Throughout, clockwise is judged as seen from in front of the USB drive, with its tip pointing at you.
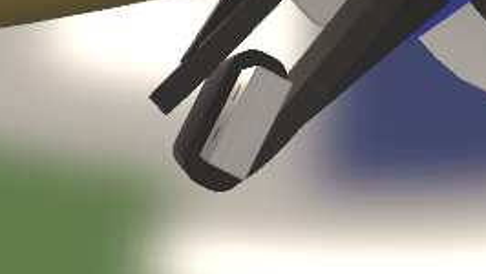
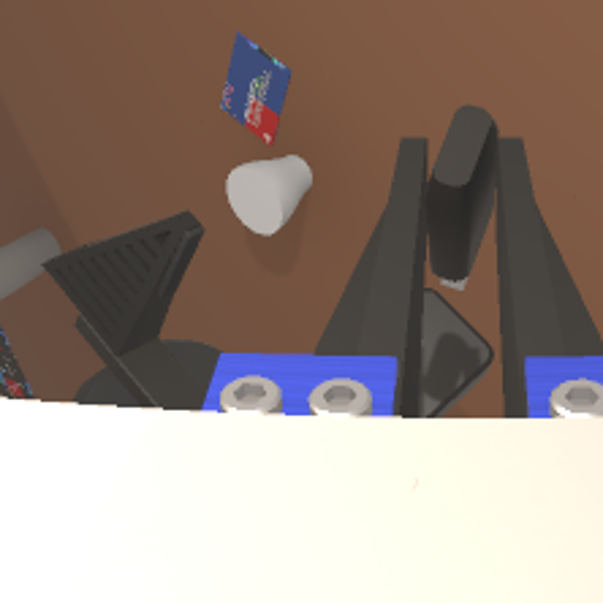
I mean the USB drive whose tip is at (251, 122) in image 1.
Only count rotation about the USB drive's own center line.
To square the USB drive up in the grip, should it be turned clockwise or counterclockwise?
Clockwise
